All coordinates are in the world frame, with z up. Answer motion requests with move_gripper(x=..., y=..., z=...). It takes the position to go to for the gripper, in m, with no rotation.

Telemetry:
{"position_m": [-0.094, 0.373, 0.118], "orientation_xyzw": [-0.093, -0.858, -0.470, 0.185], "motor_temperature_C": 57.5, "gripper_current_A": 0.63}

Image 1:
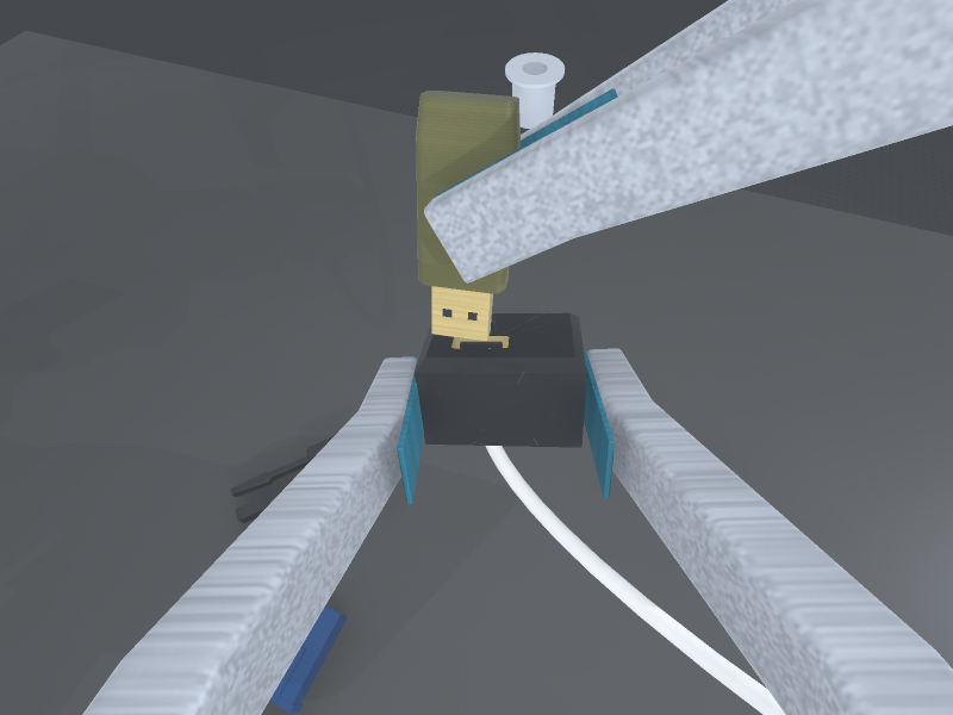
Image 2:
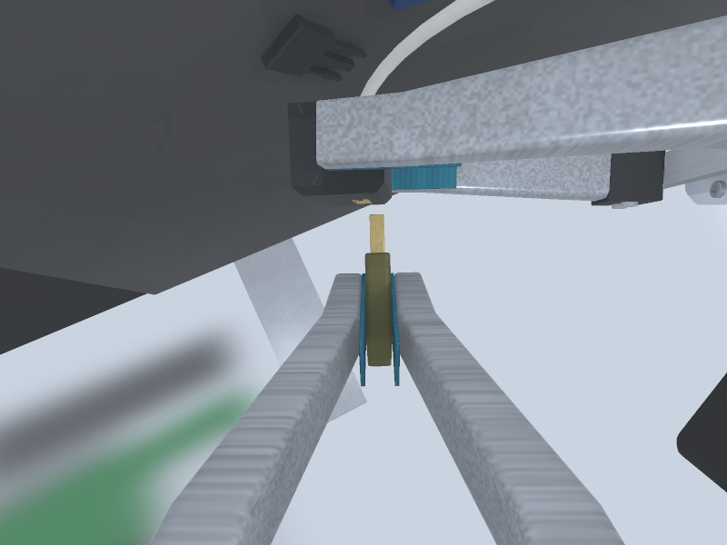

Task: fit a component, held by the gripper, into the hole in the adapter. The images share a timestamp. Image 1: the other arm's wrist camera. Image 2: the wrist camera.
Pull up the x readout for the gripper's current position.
-0.094 m
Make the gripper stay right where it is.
move_gripper(x=-0.094, y=0.373, z=0.118)
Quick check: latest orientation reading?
[-0.093, -0.858, -0.470, 0.185]
